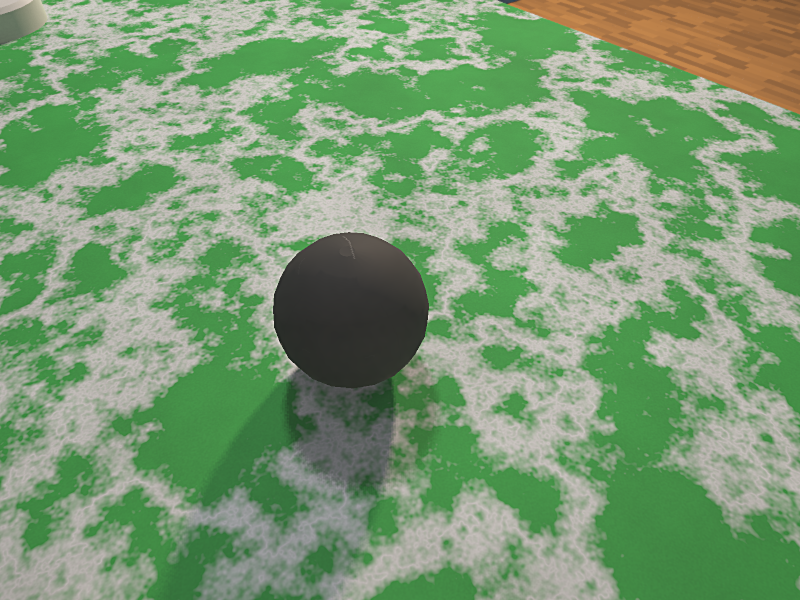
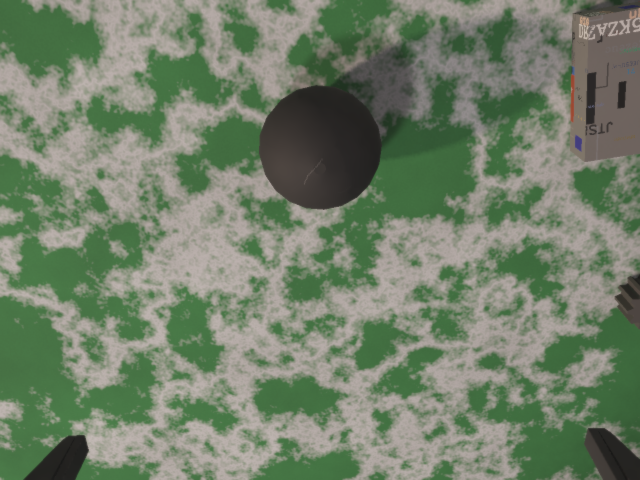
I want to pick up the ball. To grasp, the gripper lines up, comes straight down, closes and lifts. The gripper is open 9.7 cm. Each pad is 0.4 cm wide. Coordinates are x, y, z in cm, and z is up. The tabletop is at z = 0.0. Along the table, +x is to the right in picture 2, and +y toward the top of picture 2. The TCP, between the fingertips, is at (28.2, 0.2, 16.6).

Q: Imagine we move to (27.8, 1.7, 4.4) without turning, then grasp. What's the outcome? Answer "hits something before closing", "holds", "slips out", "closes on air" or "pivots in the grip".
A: slips out

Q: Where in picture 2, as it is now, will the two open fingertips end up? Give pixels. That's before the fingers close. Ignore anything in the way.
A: (190, 168) and (450, 162)

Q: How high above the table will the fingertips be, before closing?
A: 4.4 cm

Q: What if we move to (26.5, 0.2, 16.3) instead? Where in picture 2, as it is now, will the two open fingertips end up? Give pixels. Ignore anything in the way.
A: (6, 429) and (490, 423)

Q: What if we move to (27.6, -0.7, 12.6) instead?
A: (127, 354) and (495, 348)

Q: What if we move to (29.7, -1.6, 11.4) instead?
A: (215, 356) and (552, 350)
